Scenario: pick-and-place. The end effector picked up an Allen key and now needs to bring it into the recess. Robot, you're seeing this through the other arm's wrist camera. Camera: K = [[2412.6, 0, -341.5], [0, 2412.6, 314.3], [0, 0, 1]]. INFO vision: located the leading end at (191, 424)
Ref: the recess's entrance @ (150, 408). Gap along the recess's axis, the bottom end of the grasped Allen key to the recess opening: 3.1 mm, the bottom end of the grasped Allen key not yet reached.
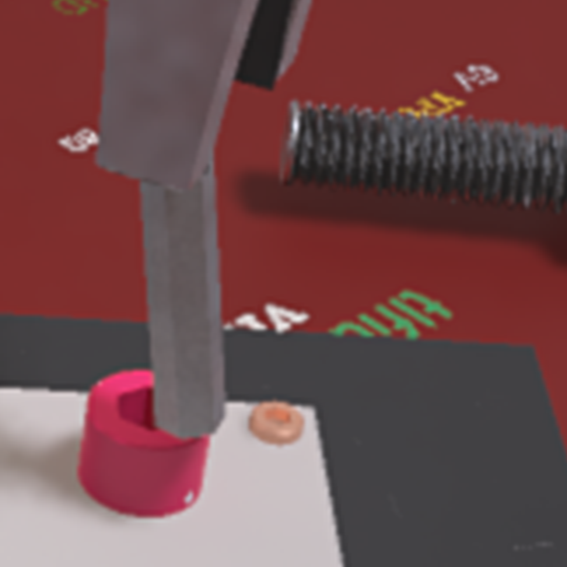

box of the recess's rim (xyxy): [116, 386, 183, 430]
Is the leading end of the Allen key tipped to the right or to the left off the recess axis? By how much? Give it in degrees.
right, 11°
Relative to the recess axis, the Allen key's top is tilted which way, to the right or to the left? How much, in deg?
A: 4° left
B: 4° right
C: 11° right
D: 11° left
D
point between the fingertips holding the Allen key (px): (197, 118)
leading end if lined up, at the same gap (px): (153, 387)
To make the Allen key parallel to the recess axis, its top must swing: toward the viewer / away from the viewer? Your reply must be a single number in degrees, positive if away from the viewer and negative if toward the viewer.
-8
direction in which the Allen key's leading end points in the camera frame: [0.14, 0.89, 0.43]
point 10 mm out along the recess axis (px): (160, 342)
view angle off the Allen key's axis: 61°
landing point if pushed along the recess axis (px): (187, 445)
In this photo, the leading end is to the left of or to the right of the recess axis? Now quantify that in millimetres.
right, 5.0 mm
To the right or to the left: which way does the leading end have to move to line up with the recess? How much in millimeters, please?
left, 5.0 mm
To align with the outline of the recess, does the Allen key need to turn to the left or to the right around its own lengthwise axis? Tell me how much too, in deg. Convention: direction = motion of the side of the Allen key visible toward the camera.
right, 23°
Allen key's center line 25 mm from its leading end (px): (180, 232)
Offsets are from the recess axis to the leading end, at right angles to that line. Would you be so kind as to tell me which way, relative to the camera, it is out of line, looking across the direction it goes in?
Toward the camera
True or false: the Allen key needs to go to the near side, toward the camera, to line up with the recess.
False
